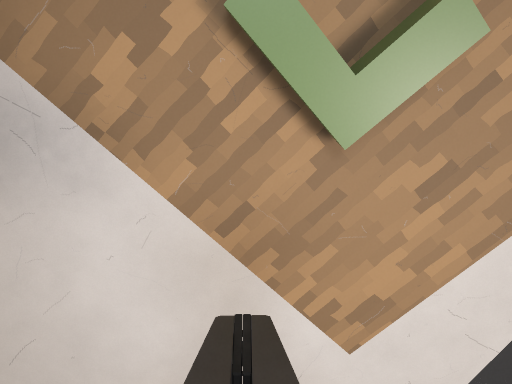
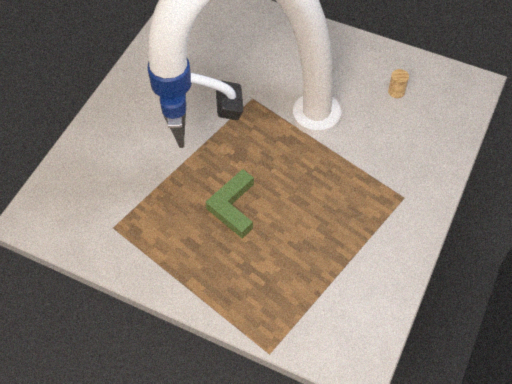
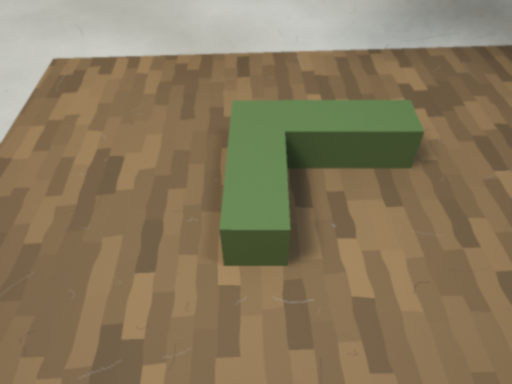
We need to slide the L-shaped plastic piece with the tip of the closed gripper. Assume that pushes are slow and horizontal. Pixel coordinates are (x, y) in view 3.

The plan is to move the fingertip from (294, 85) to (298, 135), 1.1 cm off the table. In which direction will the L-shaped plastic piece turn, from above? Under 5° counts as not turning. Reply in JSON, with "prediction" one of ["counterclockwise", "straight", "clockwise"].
{"prediction": "straight"}
